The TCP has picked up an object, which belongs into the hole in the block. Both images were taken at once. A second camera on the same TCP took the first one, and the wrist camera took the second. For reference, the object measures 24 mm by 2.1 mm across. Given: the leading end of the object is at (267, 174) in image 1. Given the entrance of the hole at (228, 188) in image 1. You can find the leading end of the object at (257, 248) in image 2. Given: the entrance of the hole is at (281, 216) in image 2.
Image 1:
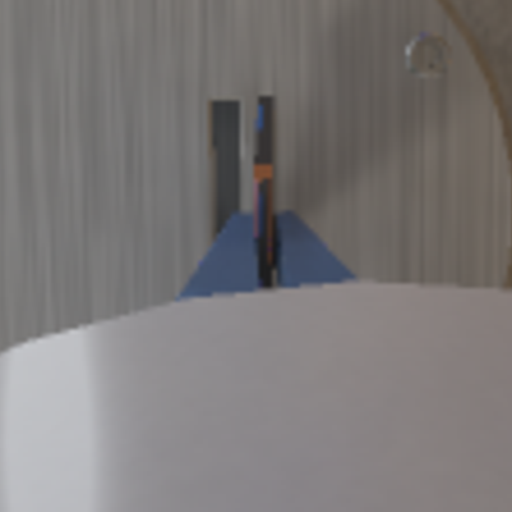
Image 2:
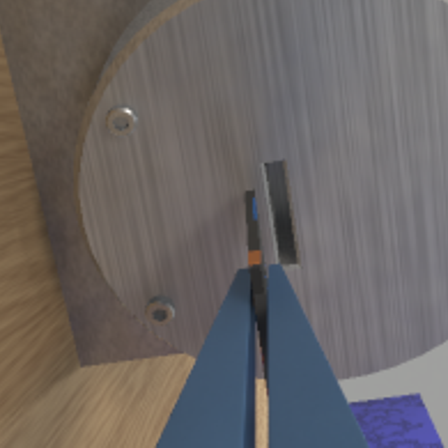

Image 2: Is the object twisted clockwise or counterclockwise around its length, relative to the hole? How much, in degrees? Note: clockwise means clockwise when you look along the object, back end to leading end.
0°
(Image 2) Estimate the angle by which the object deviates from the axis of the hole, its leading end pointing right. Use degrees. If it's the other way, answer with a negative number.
-2
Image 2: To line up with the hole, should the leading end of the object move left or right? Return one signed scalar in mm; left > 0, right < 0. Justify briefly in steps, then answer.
Leading end at (257, 248), hole at (281, 216)
Gap along the axis ≈ 5.5 mm
Pushed straight in, it lands at (257, 229)
Its miss has a component of 25.3 px left
Scale that way ≈ 4.62 px/mm
Offset = 25.3 / 4.62 = 5.5 mm
Final answer: -5.5
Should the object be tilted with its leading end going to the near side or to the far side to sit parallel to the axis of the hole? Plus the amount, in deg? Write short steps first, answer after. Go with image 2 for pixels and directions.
If it were straight, the object would be seen about 41° from end-on
It's seen about 24° from end-on
Its back end leans 41 - 24 = 17° to the near side, so its leading end points to the far side
Final answer: Near side, 17°
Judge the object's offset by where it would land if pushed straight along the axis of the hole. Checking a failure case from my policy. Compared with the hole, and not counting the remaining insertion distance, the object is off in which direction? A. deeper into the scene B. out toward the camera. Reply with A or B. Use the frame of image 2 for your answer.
A
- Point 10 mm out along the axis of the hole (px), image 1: (228, 194)
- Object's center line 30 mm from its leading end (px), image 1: (264, 262)
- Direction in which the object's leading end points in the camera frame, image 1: [0.03, -0.40, 0.91]
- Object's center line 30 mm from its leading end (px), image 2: (264, 331)
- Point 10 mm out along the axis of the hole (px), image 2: (284, 251)
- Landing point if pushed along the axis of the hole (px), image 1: (266, 170)
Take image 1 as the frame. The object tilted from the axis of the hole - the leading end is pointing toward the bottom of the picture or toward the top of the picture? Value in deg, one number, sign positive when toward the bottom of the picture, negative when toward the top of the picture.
-17
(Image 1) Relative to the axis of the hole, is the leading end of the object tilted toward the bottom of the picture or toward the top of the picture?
Up
